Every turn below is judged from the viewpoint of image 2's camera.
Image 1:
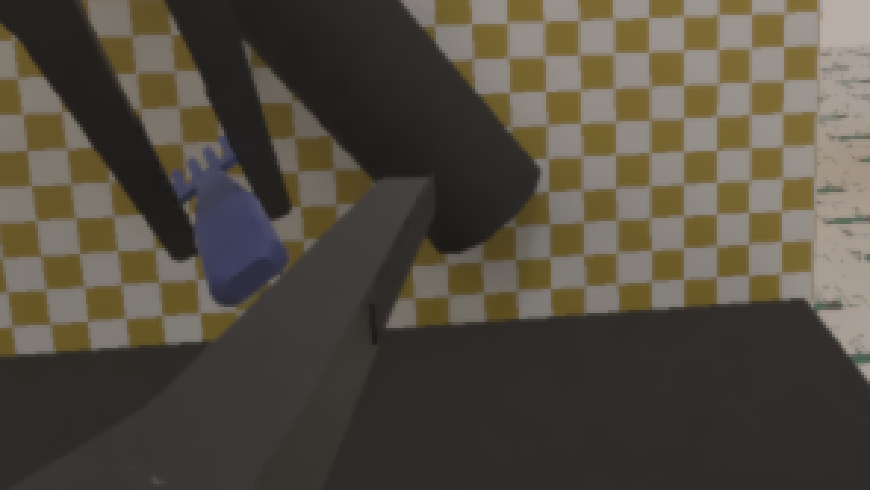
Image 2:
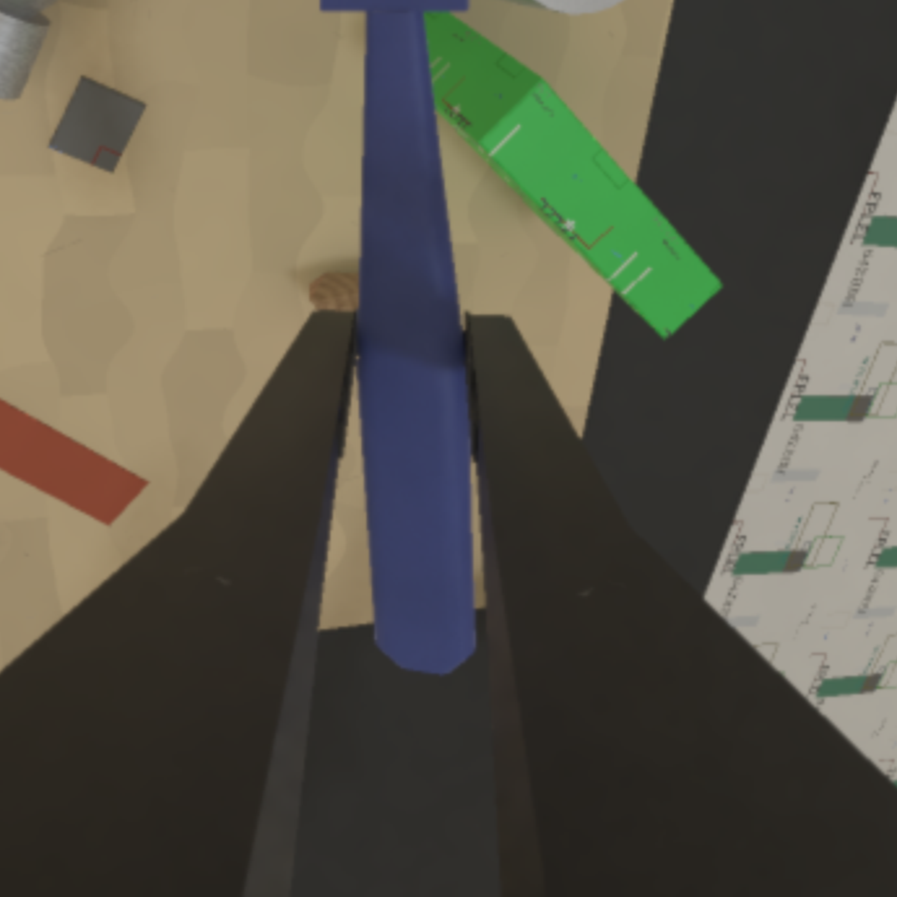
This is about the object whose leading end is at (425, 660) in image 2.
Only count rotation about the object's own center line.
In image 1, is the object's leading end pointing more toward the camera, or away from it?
toward

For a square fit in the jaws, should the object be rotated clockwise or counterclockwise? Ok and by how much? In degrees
14° counterclockwise

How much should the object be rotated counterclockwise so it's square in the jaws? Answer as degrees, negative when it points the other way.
14
